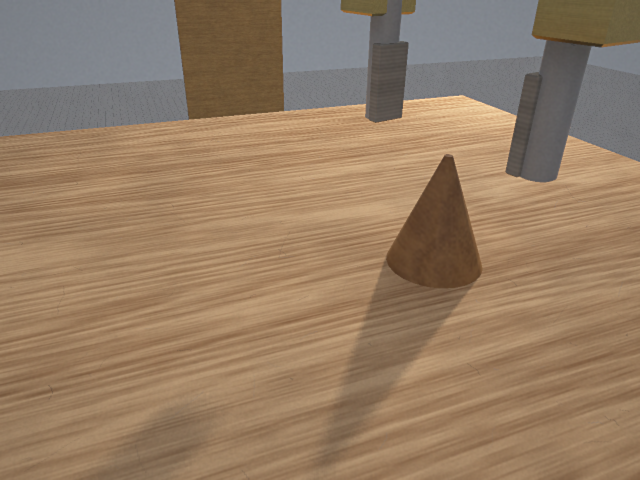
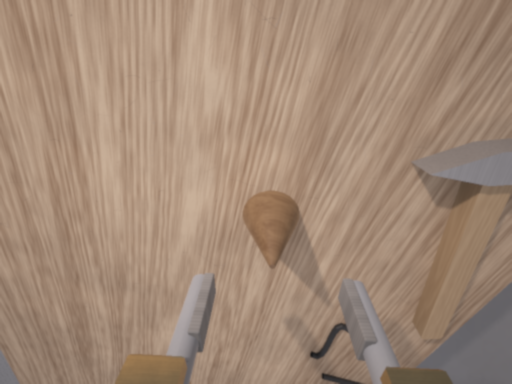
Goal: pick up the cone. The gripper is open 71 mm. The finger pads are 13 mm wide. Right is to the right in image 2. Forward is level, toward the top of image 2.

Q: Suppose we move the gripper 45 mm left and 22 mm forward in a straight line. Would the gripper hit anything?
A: No.
